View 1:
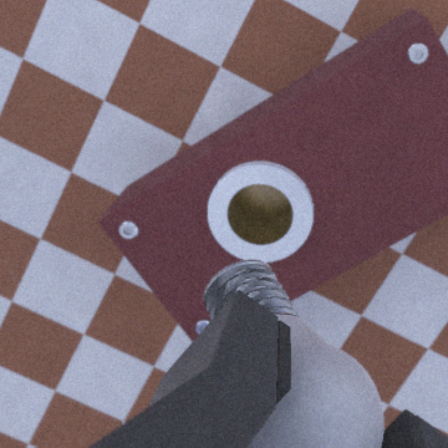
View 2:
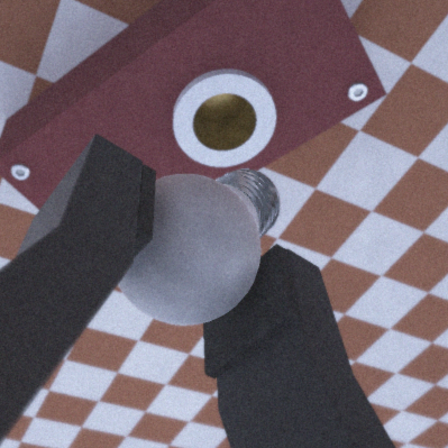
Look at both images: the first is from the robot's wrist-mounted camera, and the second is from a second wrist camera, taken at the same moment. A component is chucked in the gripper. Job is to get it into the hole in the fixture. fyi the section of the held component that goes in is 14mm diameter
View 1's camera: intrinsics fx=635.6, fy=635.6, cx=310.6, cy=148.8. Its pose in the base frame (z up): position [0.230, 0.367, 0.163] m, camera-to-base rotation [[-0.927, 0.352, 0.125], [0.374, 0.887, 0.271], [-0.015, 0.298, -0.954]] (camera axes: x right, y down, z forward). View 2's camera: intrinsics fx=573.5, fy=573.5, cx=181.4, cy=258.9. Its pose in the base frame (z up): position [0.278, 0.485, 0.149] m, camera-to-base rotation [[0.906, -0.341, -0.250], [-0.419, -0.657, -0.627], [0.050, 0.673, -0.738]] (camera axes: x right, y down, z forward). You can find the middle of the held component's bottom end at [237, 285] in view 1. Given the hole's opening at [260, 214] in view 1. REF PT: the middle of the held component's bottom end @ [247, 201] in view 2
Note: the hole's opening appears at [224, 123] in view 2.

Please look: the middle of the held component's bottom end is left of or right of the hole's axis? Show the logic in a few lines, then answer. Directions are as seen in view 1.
Leading end at [237, 285], hole at [260, 214]
Gap along the axis ≈ 31.9 mm
Pushed straight in, it lands at [254, 216]
Its miss has a component of 4.8 px left
Scale that way ≈ 4.32 px/mm
Offset = 4.8 / 4.32 = 1.1 mm
=> Left
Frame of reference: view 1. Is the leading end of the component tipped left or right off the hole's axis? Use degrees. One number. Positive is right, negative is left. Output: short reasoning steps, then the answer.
Leading end at [237, 285]
30 mm back along its center line: [310, 426]
If it were straight, that would be at [210, 393]
The difference has a component of 108.2 px right
At about 6.87 px/mm, that's 108.2 / 6.87 = 15.7 mm
Its back end leans asin(15.7 / 30) = 32° that way, so its leading end points left
=> -32
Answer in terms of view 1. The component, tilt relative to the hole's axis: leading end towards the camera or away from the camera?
Towards
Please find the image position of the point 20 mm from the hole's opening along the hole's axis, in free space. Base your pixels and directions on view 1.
[251, 254]
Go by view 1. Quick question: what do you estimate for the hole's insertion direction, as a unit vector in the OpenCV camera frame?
[0.02, -0.30, 0.95]
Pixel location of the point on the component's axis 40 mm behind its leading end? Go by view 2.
[150, 275]
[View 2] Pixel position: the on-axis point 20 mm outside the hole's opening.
[234, 170]
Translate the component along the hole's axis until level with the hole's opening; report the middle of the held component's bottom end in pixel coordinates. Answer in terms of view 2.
[229, 121]
